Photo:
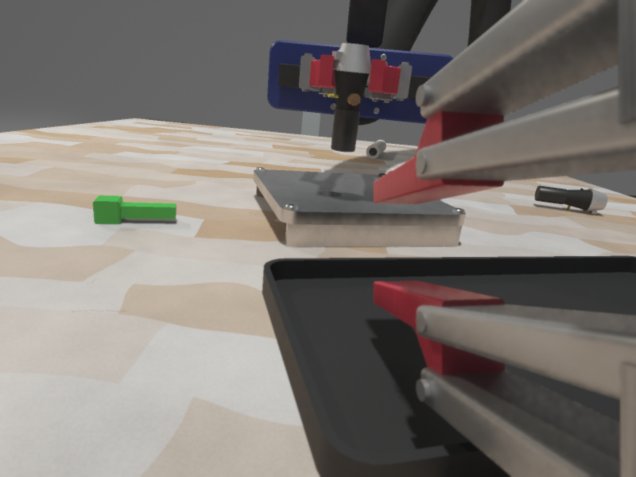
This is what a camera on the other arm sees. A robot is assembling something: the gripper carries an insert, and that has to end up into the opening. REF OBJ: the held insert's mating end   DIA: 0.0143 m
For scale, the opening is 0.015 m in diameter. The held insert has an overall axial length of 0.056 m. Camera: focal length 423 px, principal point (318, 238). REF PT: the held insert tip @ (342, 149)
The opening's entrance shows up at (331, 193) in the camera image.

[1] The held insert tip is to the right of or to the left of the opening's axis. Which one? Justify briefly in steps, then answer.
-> Lower end at (342, 149), opening at (331, 193)
Gap along the axis ≈ 28.7 mm
Pushed straight in, it lands at (337, 198)
Its miss has a component of 6.6 px right
Scale that way ≈ 1.63 px/mm
Offset = 6.6 / 1.63 = 4.0 mm
So: Right
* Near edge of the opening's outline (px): (330, 196)
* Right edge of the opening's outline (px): (343, 195)
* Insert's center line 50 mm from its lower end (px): (353, 56)
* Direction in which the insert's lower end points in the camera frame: [-0.10, 0.92, 0.38]
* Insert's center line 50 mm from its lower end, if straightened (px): (353, 56)
